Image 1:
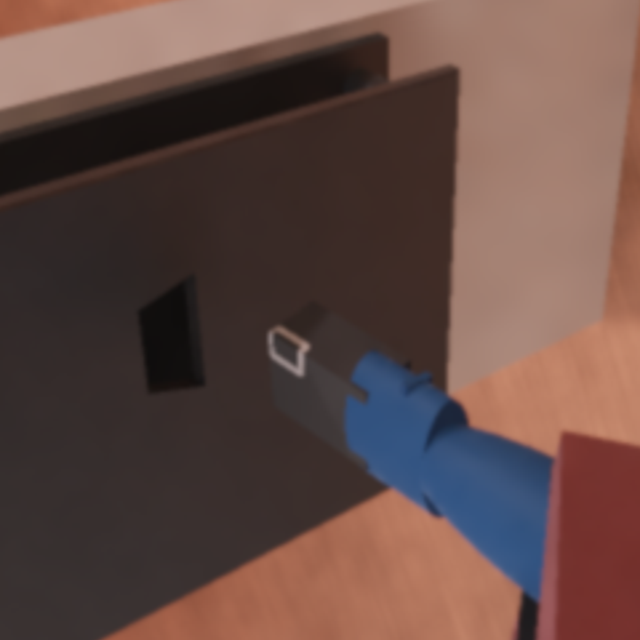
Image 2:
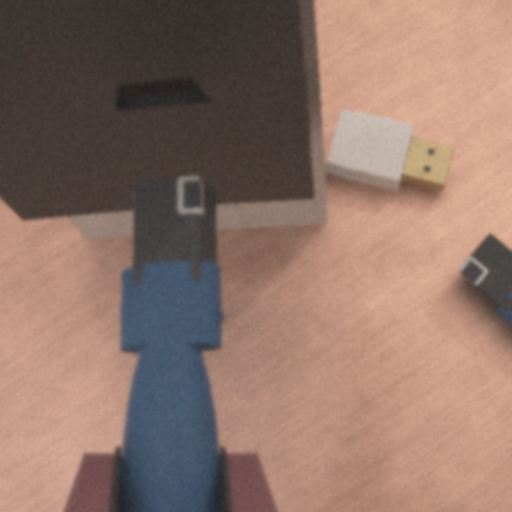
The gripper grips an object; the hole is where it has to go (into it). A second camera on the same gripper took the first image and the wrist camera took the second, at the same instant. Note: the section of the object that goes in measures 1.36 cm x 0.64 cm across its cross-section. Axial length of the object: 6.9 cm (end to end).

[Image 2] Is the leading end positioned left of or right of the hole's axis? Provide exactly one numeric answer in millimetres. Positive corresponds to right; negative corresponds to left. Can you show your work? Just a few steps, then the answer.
Leading end at [170, 185], hole at [159, 94]
Gap along the axis ≈ 12.1 mm
Pushed straight in, it lands at [170, 118]
Its miss has a component of 11.7 px right
Scale that way ≈ 6.35 px/mm
Offset = 11.7 / 6.35 = 1.8 mm
So: 1.8

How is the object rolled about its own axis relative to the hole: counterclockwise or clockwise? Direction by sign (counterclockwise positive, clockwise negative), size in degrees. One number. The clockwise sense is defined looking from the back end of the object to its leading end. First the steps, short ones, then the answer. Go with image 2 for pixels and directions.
Across its leading end, its midline runs from [132, 188] to [209, 182]
Matched to the hole, that would run from [132, 188] to [209, 182]
So it's rolled about 0°
So: 0

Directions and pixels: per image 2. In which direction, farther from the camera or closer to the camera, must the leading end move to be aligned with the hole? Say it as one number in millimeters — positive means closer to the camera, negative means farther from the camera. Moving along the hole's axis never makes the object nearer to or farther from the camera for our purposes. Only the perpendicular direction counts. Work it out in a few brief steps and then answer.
Image 2: leading end at [170, 185], hole at [159, 94]
Image 1: leading end at [291, 358], hole at [172, 342]
Let g be the gap along the axis, d the offset away from image 2's camera, and s the offset to the right in image 2
s ≈ 1.8 mm
In image 2 it looks 14.5 mm out along the axis: 0.86 g + 0.5 d = 14.5
In image 1 it looks -6.4 mm across the axis (down is positive): -0.61 d - 0.79 s = -6.4
Solving: g = 12.1 mm, d = 8.2 mm
So: 8.2
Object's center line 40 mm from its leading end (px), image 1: [537, 520]
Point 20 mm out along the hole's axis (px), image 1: [277, 415]
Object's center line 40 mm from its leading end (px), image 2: [170, 438]
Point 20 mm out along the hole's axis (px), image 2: [158, 212]
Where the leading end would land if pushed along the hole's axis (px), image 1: [229, 317]
